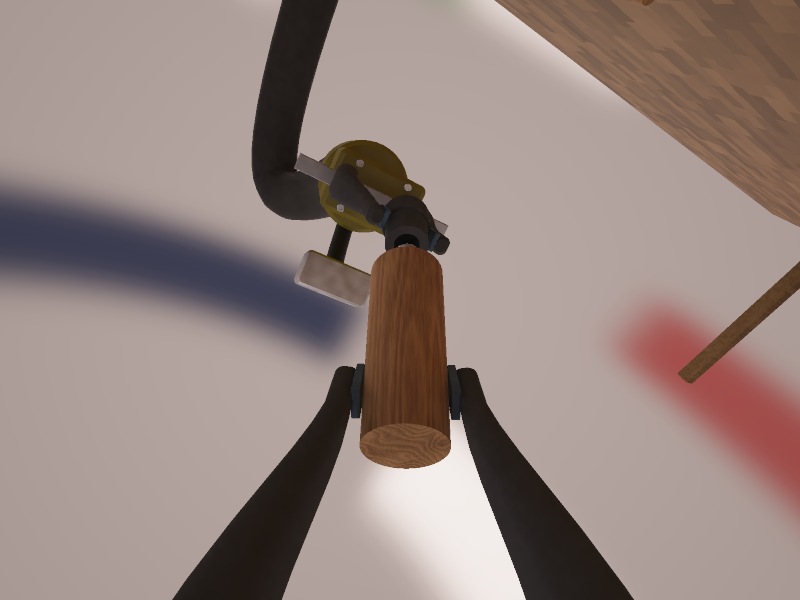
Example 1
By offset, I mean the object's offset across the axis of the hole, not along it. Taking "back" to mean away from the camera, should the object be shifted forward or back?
back

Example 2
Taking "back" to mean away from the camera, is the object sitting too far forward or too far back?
too far forward

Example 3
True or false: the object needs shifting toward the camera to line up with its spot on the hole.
False

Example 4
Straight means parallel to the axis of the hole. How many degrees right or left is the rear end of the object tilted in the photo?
2° left.

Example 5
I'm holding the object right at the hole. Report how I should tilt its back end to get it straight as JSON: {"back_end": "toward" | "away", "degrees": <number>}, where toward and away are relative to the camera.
{"back_end": "toward", "degrees": 4}

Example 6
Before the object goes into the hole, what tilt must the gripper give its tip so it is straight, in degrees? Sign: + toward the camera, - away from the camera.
-4°
